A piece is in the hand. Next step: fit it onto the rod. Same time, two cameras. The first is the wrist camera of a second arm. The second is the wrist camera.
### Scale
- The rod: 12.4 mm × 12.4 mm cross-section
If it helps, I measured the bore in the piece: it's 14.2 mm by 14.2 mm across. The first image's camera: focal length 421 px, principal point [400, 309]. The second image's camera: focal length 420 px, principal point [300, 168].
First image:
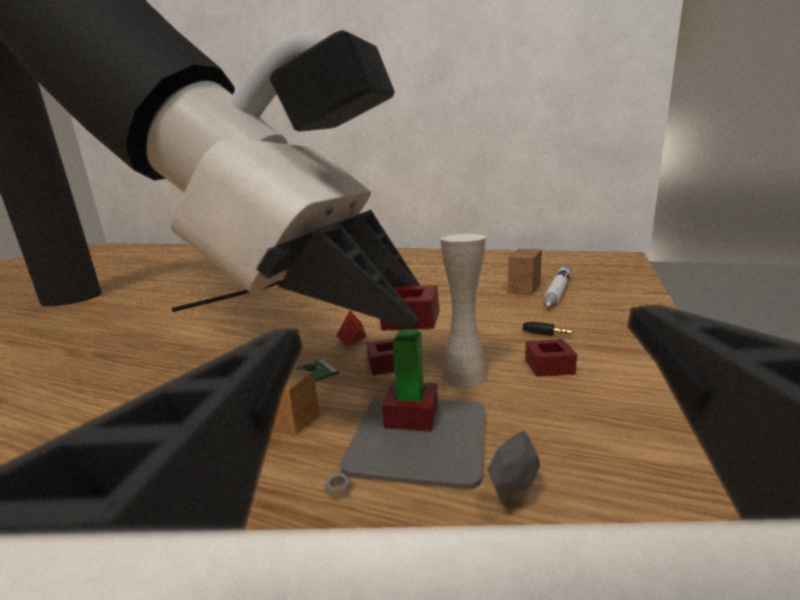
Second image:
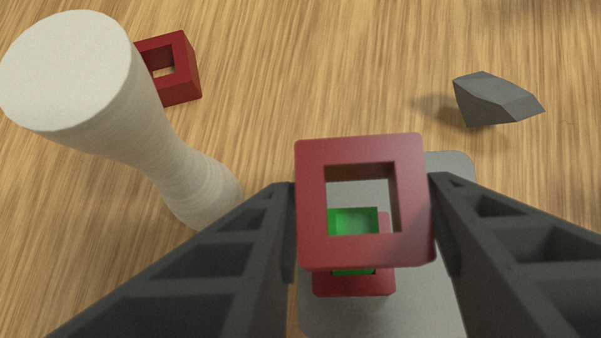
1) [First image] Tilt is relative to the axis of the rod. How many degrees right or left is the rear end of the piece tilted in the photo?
3° left.

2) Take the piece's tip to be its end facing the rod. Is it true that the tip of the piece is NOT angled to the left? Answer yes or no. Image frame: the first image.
yes

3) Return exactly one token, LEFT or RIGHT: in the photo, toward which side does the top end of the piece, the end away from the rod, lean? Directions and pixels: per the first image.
LEFT

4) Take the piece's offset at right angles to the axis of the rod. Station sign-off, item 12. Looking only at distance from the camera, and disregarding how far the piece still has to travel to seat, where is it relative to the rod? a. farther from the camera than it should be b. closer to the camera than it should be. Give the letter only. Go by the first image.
b

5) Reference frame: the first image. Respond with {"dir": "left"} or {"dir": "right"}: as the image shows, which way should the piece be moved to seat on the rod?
{"dir": "left"}
